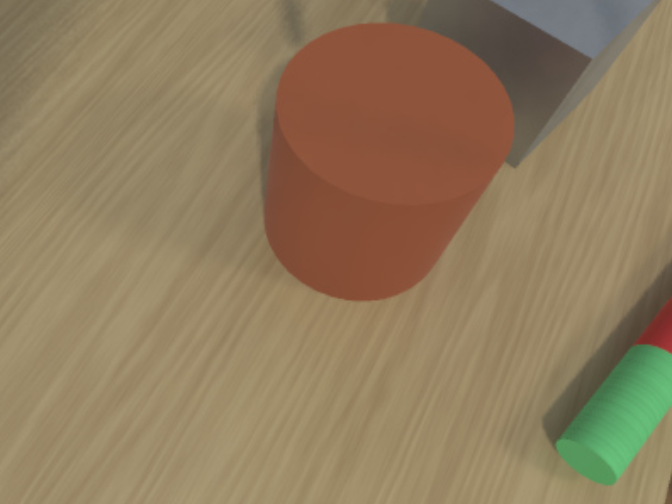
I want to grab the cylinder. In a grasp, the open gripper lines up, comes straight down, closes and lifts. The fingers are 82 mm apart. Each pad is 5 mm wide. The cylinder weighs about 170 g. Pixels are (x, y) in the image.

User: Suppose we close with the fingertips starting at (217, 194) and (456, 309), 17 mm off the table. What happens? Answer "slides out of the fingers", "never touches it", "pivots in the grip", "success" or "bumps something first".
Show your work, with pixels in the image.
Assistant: Way in: clear.
The fingers overlap it by 43 mm from their tips.
They meet a corner or a slope.
That's too steep for friction to hold.
Answer: slides out of the fingers
